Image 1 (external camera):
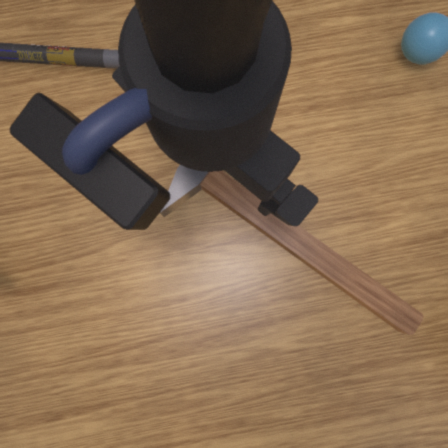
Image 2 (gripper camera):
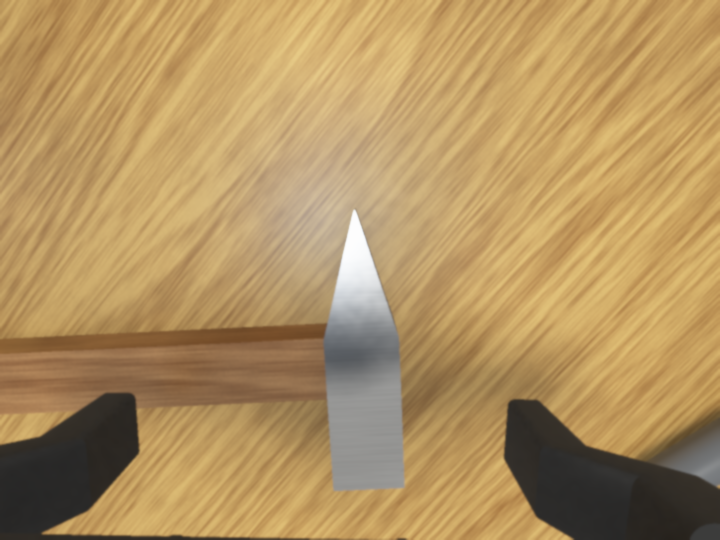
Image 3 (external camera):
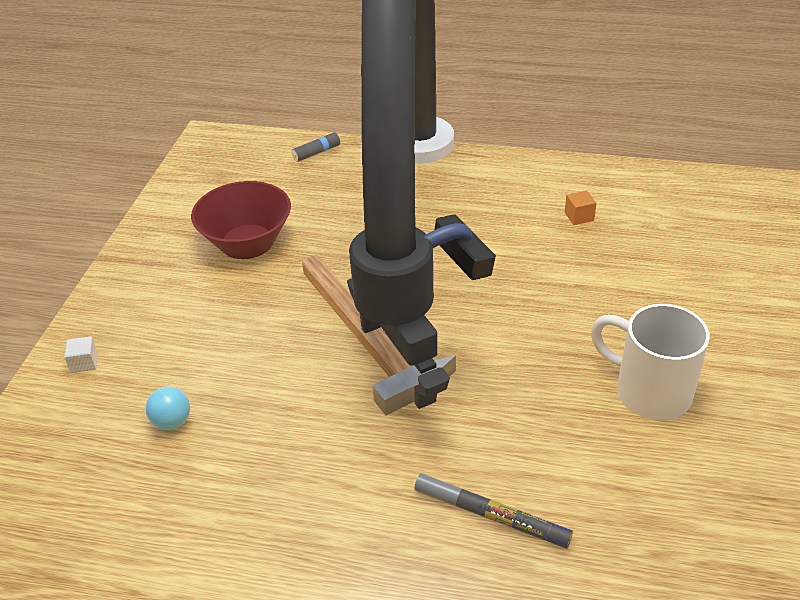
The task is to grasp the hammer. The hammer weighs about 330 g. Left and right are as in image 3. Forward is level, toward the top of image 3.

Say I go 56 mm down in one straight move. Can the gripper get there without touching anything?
No
